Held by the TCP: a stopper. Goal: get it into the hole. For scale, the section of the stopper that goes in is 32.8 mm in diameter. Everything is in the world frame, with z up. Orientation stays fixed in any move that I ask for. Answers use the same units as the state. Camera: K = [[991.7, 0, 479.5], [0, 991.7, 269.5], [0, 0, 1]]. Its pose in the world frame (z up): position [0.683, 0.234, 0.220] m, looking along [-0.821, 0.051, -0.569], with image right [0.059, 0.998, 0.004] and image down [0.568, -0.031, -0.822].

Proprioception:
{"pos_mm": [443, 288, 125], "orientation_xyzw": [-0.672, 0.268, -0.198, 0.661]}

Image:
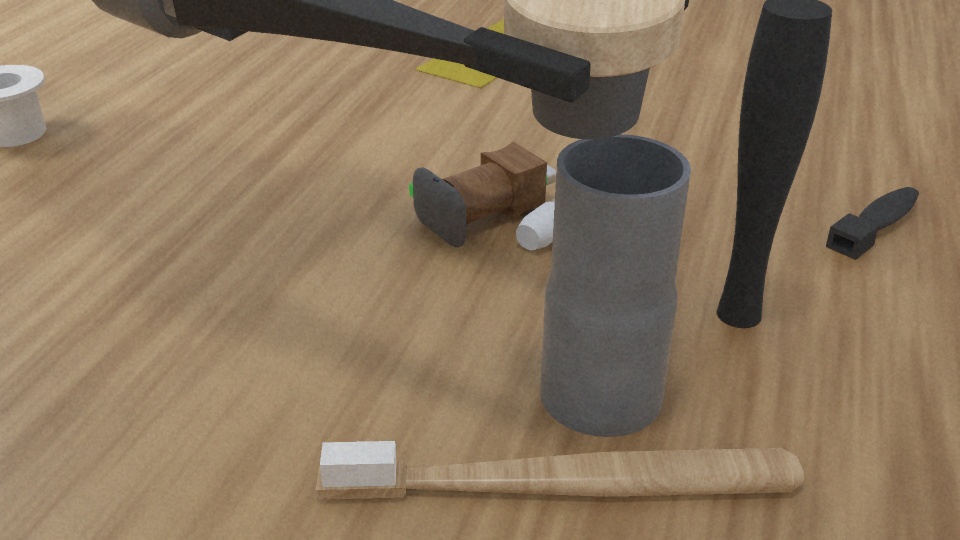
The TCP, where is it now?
[443, 288, 125]
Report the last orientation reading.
[-0.672, 0.268, -0.198, 0.661]
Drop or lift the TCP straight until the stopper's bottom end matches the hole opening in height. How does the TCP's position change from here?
[0, 0, -14]
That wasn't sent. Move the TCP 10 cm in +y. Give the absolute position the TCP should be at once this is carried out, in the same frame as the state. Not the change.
[443, 388, 125]
